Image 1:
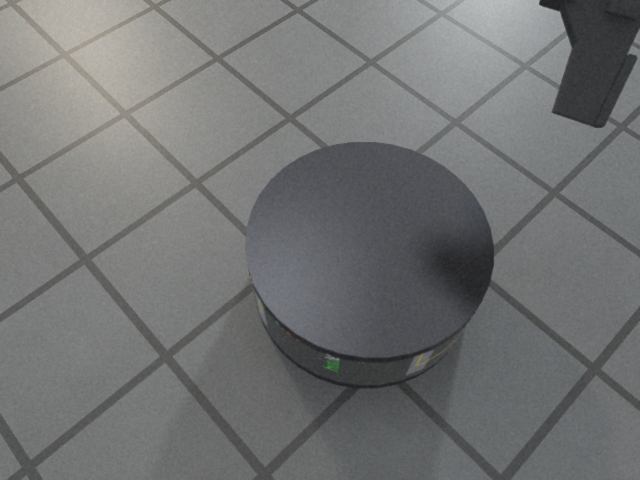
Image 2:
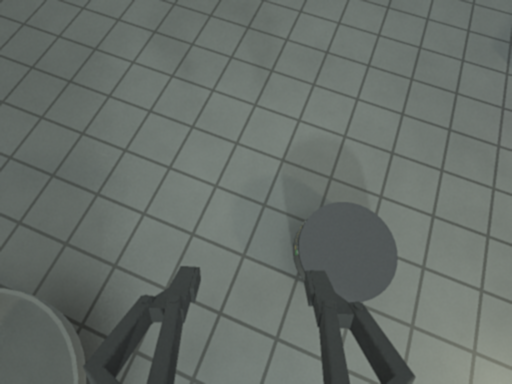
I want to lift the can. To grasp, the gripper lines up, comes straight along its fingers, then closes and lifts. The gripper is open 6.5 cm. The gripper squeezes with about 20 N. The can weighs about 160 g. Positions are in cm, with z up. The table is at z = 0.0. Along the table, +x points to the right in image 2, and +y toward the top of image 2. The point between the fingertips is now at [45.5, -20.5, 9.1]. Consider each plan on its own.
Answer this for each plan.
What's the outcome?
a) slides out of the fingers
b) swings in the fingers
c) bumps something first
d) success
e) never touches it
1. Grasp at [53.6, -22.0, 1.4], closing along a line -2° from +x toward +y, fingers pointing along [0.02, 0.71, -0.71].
a
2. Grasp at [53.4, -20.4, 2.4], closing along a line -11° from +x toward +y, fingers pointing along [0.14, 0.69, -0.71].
c
